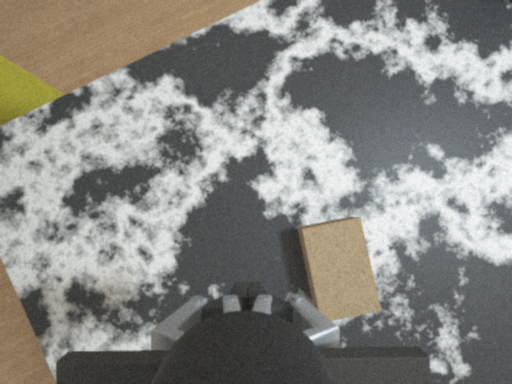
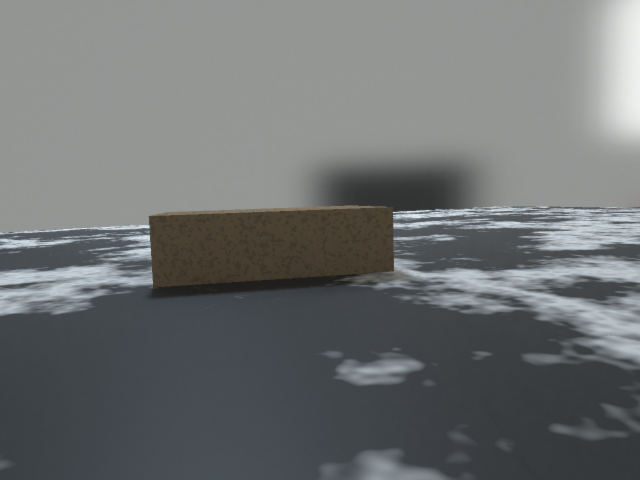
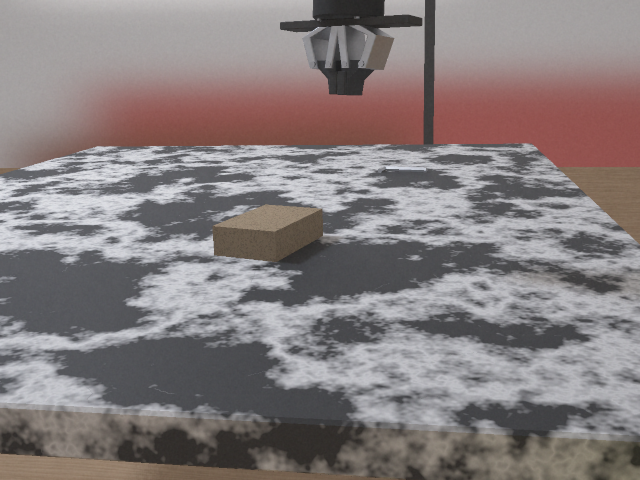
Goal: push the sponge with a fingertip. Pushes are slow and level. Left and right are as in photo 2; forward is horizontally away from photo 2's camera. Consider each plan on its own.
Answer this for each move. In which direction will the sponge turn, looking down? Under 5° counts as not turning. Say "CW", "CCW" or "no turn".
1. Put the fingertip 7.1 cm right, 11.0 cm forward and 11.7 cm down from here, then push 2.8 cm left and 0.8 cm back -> no turn
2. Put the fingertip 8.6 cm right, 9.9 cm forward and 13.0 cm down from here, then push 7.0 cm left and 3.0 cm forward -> CCW
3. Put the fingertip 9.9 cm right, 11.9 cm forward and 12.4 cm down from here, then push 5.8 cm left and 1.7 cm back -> no turn
